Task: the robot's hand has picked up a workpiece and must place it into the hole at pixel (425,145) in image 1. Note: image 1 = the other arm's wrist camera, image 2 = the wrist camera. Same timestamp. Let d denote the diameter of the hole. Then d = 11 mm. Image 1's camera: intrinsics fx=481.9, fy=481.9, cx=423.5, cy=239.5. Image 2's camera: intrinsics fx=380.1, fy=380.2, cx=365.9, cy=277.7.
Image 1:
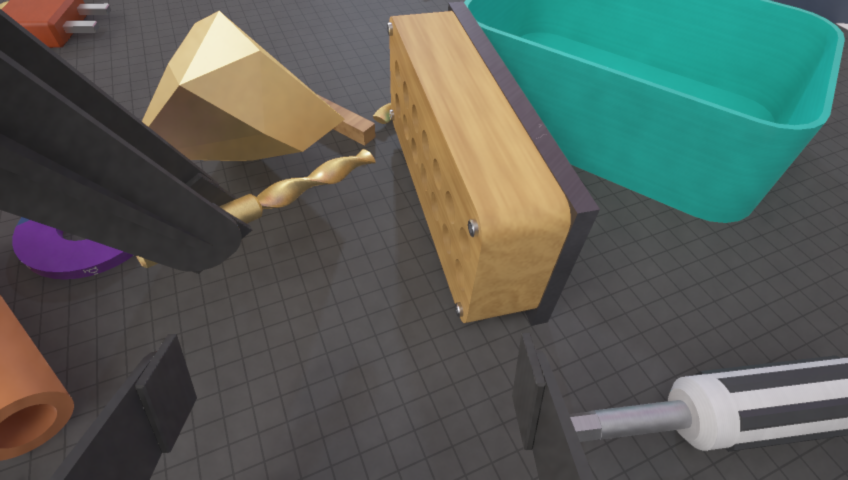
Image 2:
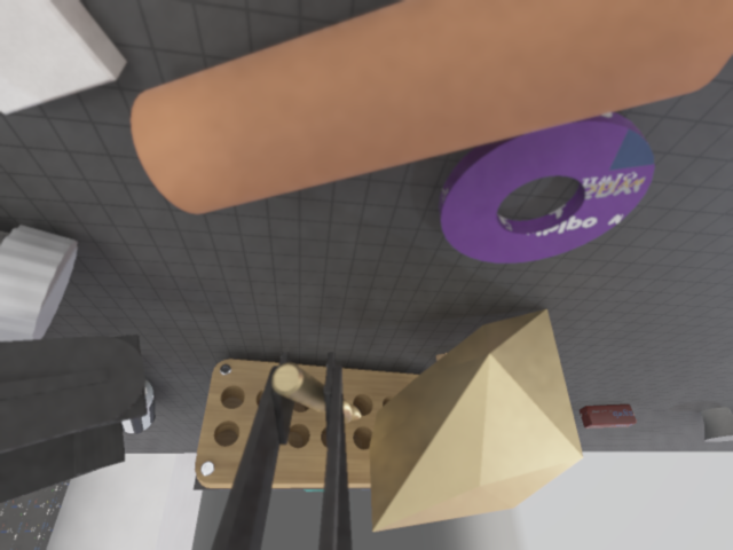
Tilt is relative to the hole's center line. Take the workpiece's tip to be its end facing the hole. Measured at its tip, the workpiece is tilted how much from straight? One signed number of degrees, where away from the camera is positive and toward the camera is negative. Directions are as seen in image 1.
+25.2°

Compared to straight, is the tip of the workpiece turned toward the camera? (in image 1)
No

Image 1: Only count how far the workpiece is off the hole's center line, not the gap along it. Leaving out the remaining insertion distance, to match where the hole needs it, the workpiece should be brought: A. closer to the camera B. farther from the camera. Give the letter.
A

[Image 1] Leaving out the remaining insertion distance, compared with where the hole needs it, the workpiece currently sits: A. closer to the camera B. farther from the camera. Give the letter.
B

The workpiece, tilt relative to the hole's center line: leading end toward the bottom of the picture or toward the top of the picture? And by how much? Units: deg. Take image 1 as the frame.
Up, 13.0°

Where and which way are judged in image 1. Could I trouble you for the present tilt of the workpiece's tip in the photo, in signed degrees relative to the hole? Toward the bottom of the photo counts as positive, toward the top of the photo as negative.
-13.0°

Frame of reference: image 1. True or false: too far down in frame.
True

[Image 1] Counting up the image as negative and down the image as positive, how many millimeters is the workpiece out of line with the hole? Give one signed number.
+1 mm
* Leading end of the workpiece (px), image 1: (368,156)
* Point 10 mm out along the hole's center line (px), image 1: (398,148)
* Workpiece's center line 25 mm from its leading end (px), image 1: (311,181)
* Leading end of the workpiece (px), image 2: (351,416)
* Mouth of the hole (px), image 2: (331,436)
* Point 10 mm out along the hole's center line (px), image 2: (336,432)
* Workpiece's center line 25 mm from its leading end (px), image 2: (338,408)
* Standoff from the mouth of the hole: 20 mm
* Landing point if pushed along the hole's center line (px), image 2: (340,425)
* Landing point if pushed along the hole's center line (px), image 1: (422,149)
